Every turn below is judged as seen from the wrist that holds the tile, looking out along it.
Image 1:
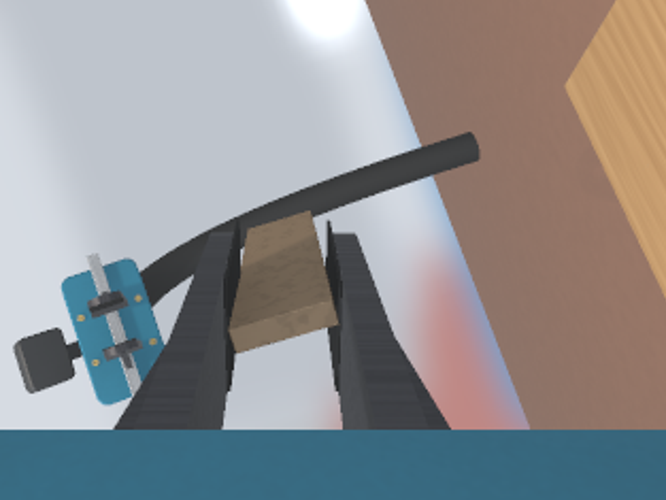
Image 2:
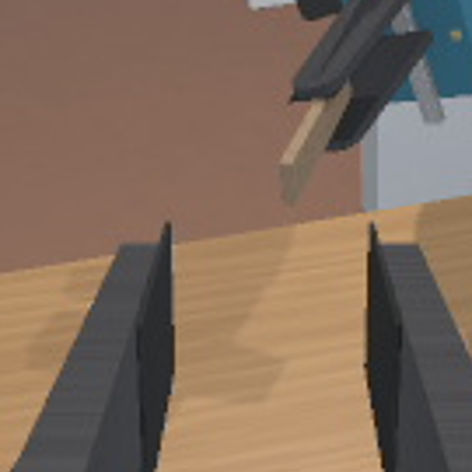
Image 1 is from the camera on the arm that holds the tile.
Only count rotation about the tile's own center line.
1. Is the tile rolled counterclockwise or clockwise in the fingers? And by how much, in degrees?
17.0 degrees counterclockwise
